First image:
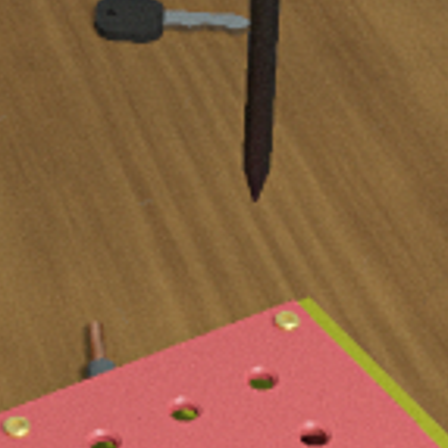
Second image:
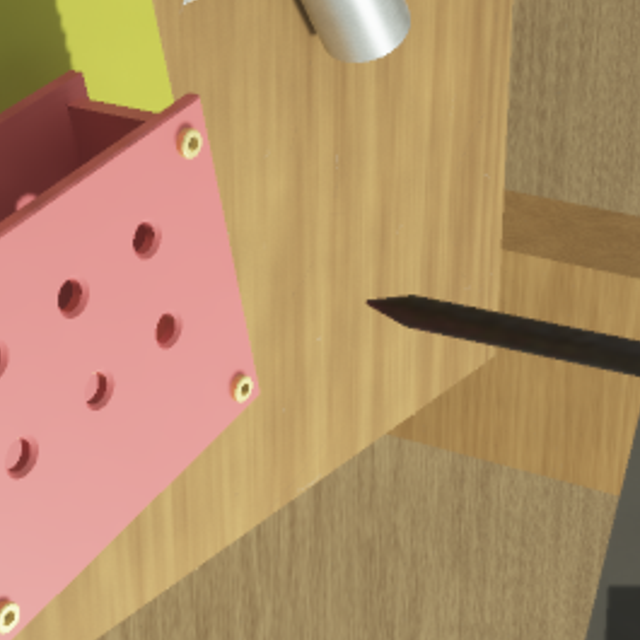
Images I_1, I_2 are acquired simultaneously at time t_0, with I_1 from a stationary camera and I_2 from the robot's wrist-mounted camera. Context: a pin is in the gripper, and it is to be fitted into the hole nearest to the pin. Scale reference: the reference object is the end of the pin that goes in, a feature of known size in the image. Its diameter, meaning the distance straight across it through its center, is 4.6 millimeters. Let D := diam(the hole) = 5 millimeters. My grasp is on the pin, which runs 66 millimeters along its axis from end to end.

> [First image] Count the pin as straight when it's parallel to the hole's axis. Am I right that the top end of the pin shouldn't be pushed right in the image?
No
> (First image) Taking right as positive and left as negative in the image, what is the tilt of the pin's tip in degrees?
2°
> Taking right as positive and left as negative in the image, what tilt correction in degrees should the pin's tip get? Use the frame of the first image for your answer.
-2°
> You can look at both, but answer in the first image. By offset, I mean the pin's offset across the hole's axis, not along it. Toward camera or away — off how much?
1.6 mm toward the camera.
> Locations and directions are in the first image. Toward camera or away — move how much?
1.6 mm away from the camera.
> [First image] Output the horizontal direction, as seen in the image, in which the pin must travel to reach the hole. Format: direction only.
right
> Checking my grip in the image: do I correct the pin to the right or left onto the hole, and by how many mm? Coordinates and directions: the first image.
Right, 4.1 mm
